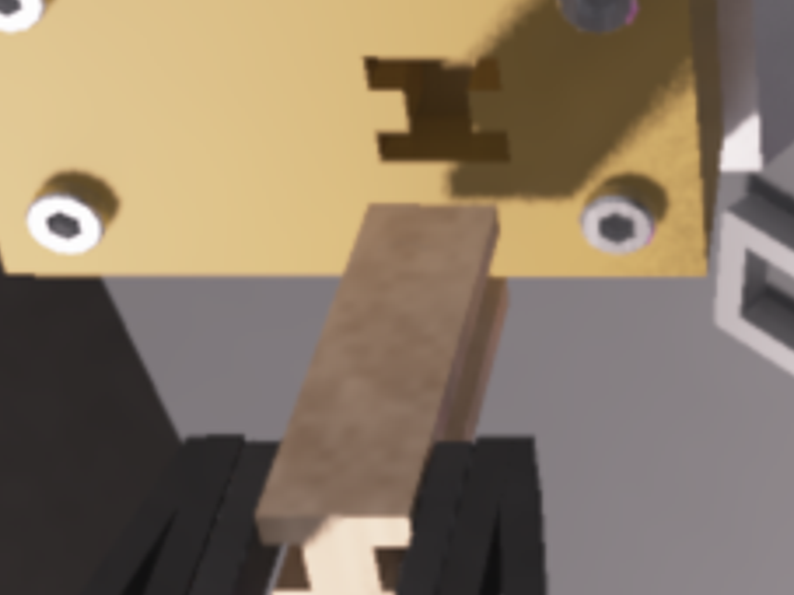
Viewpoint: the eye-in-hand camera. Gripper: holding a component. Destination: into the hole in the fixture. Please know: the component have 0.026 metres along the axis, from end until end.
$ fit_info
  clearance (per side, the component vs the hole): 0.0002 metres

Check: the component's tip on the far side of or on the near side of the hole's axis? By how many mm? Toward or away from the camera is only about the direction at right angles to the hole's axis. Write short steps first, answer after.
Tip at [440, 253], hole at [437, 111]
Gap along the axis ≈ 5.1 mm
Pushed straight in, it lands at [455, 201]
Its miss has a component of 82.8 px to the far side
Scale that way ≈ 11.91 px/mm
Offset = 82.8 / 11.91 = 7.0 mm
Final answer: far side, 7.0 mm

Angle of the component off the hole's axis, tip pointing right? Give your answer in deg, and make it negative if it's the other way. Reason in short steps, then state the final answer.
Tip at [440, 253]
20 mm back along its center line: [366, 490]
If it were straight, that would be at [371, 489]
The difference has a component of 4.5 px left
At about 18.15 px/mm, that's 4.5 / 18.15 = 0.2 mm
Its tail end leans asin(0.2 / 20) = 1° that way, so its tip points right
Final answer: 1

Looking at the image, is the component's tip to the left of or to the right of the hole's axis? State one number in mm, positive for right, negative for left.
2.7

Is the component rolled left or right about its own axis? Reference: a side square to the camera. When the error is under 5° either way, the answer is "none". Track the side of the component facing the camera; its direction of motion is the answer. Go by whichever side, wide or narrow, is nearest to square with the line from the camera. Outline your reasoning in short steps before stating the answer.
Across its tip, its midline runs from [377, 252] to [503, 253]
Square to the camera, that would run from [377, 236] to [501, 269]
So it's rolled about 19° left
Final answer: left

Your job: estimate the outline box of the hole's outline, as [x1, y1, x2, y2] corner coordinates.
[365, 56, 508, 163]

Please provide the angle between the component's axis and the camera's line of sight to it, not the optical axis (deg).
43°

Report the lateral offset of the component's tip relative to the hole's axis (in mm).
7.5 mm
